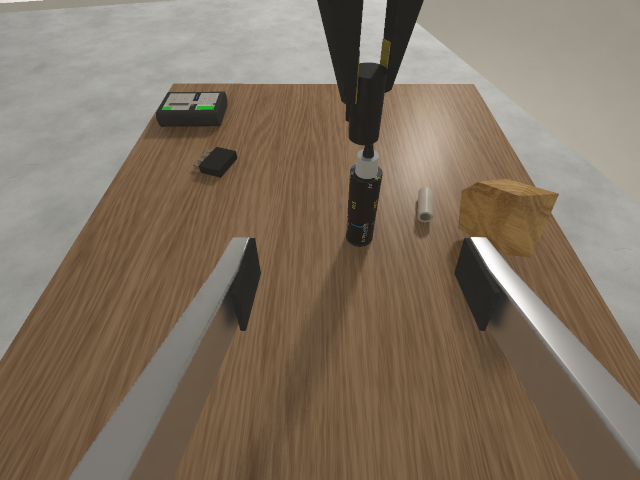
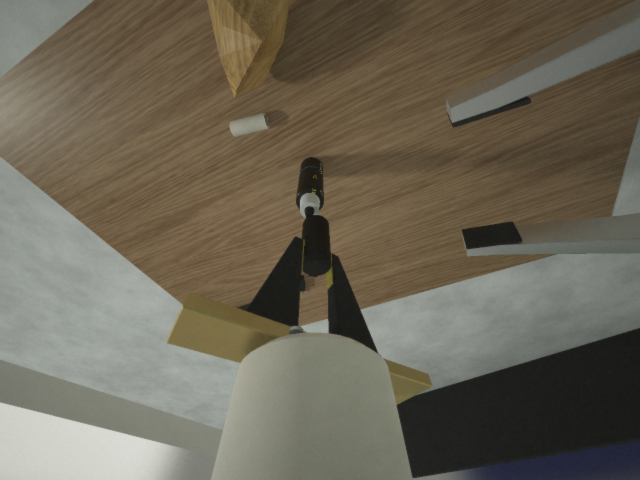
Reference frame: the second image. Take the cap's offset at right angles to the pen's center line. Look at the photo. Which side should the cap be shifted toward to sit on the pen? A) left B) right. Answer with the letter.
A
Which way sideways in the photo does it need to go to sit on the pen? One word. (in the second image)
left
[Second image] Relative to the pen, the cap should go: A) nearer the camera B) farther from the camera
A
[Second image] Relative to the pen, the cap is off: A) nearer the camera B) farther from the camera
B
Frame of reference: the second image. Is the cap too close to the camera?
No.
